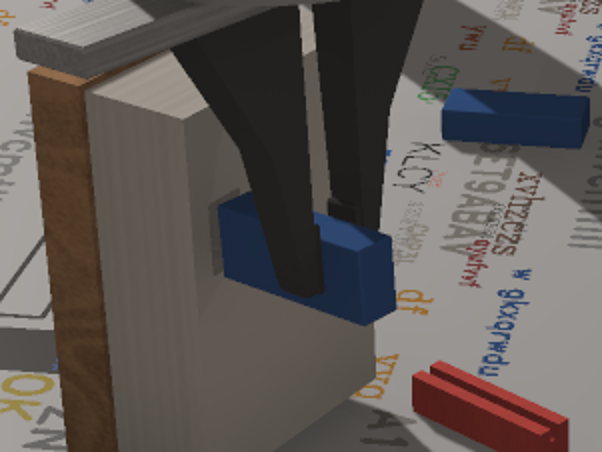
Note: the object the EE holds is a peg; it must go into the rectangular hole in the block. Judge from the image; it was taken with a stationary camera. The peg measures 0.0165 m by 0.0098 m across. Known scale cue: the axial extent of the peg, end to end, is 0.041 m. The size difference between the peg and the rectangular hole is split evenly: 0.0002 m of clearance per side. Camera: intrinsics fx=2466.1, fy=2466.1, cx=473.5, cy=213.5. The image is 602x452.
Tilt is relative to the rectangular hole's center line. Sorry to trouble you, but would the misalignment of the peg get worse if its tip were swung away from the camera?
Yes

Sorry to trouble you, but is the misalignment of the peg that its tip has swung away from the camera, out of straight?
Yes

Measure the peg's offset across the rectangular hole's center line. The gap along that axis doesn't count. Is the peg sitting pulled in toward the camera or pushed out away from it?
Pulled in toward the camera, 3.2 mm.
